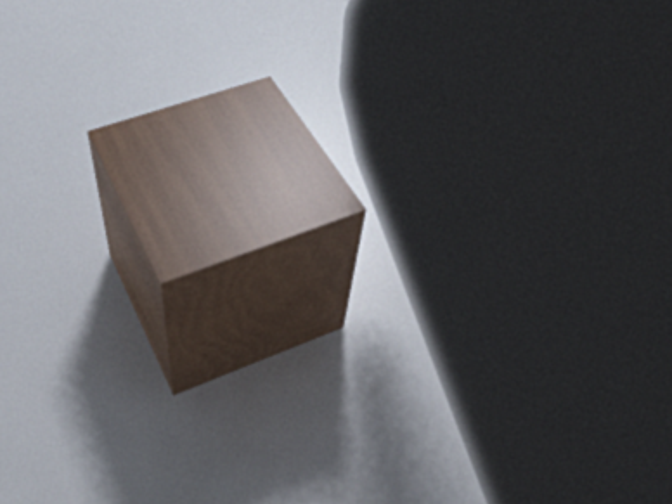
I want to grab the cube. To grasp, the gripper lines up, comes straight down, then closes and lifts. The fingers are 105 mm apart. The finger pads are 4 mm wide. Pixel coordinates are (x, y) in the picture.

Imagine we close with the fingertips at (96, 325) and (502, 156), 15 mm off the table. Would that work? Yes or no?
Yes
